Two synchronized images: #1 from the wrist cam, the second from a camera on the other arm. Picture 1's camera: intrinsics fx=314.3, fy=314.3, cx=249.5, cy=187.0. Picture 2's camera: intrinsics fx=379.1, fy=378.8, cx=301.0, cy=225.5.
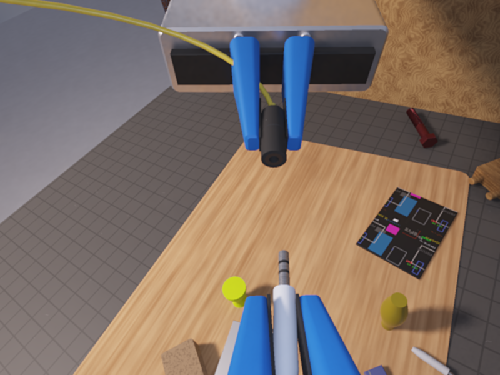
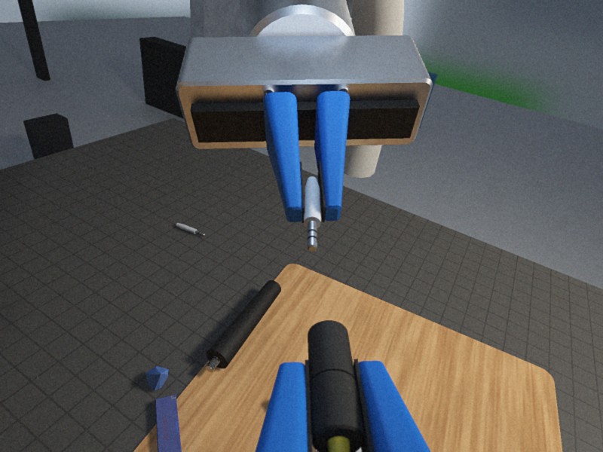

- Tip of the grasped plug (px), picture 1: (283, 252)
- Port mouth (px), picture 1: (273, 159)
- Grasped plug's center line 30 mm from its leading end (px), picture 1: (285, 346)
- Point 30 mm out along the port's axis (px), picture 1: (275, 222)
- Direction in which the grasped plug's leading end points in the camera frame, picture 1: [0.06, -0.68, 0.73]
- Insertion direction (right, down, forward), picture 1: [0.02, -0.81, 0.59]
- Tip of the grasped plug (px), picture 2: (312, 248)
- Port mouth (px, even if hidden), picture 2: (327, 335)
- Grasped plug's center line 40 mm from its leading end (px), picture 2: (312, 184)
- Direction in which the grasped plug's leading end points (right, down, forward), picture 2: [-0.02, 0.66, -0.75]
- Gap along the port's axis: 41.0 mm
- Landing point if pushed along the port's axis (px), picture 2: (318, 335)
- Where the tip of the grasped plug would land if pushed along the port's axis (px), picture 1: (279, 159)
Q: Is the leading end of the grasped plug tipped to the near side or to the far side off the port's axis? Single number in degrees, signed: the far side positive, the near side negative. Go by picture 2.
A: 11
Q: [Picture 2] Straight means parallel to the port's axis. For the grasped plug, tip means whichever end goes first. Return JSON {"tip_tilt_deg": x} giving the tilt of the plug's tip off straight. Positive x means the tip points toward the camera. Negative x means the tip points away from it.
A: {"tip_tilt_deg": -11}
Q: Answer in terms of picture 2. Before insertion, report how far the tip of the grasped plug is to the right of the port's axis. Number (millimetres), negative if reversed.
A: -2.4
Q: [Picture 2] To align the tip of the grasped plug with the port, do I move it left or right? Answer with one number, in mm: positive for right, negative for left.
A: 2.4
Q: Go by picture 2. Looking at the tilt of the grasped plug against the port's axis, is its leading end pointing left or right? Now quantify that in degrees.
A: Left, 3 deg
